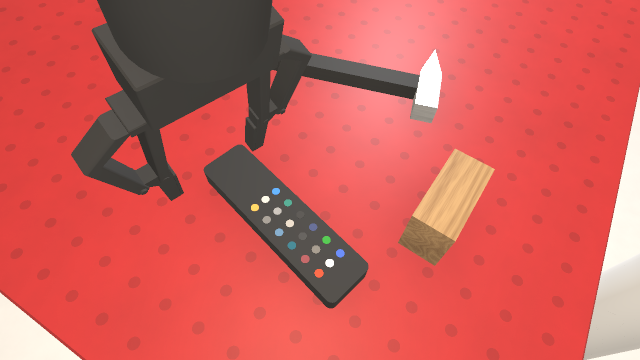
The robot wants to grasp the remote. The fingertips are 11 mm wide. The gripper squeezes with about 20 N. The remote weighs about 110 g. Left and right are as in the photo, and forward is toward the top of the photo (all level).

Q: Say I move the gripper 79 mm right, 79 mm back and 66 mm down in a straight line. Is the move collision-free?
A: No
